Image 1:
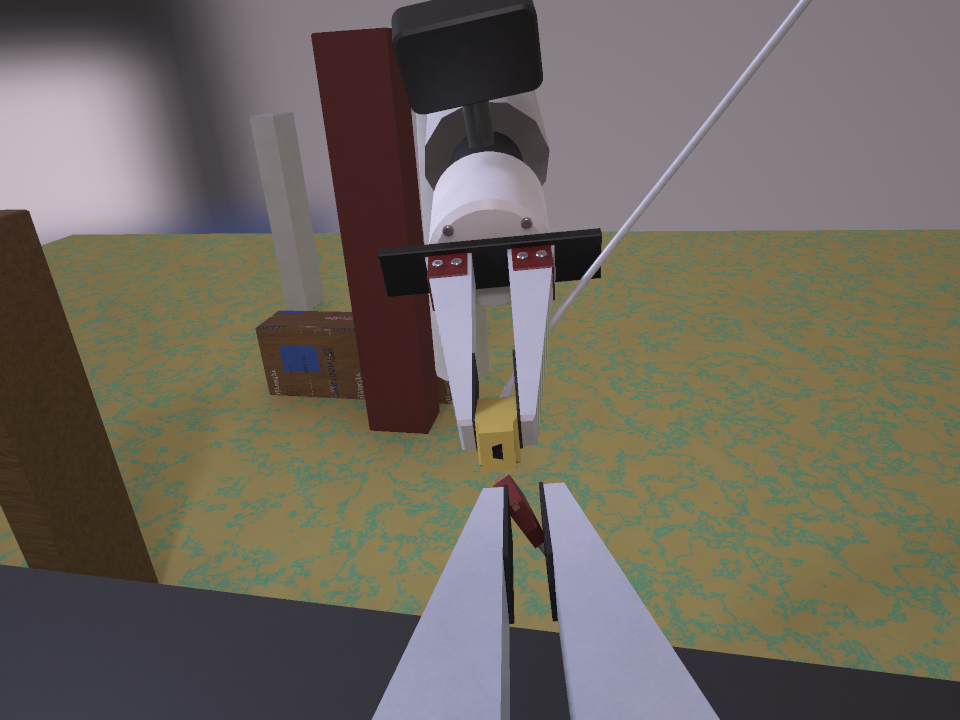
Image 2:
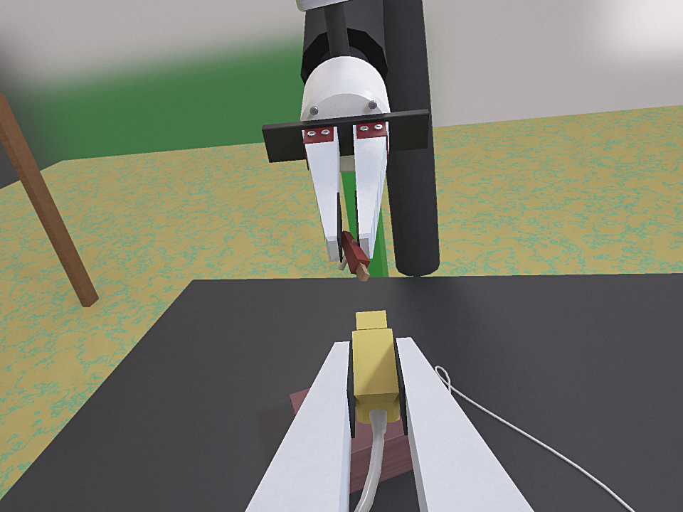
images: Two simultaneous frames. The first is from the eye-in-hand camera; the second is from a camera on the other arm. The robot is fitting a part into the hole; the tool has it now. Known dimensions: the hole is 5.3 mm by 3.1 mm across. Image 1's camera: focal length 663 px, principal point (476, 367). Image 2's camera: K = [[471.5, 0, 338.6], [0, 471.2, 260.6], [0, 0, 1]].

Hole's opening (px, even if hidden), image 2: (371, 322)
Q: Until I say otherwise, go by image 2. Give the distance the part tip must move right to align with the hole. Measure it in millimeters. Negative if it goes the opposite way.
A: 1.2
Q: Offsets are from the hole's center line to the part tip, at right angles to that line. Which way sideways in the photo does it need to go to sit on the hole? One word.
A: right
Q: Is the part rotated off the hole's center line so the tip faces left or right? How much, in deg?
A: Right, 15.0°
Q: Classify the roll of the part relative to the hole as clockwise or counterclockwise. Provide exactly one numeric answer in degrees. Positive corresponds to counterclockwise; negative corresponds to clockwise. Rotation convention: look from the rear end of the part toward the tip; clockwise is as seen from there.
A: 29.1
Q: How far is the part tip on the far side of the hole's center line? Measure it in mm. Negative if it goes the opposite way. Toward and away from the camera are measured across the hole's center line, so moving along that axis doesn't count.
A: -0.2
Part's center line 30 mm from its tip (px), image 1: (534, 534)
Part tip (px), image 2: (365, 277)
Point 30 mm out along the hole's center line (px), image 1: (496, 491)
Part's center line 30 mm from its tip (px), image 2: (345, 236)
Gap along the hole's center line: 23.7 mm
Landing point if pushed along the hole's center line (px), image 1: (501, 451)
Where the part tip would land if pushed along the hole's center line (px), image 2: (368, 322)
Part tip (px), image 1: (500, 481)
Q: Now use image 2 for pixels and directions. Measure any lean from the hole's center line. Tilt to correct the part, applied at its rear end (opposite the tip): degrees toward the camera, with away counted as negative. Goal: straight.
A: 3.2°
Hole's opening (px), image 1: (497, 452)
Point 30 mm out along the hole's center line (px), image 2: (367, 267)
